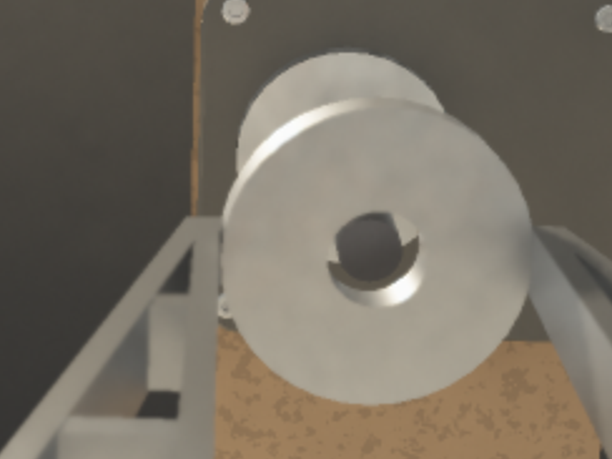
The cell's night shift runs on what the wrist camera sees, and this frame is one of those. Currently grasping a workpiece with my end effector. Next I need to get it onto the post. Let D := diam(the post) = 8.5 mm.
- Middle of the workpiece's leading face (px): (370, 244)
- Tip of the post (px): (369, 250)
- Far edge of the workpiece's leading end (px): (407, 380)
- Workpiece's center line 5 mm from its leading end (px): (377, 259)
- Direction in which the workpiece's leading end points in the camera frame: [-0.02, -0.24, 0.97]
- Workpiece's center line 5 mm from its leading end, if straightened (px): (374, 259)
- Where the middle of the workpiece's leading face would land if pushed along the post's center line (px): (354, 184)
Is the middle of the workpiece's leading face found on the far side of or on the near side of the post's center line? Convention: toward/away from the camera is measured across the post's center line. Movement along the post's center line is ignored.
Near side
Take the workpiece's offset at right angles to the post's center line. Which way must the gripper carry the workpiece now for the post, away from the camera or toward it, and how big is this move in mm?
Away from the camera, 9 mm.
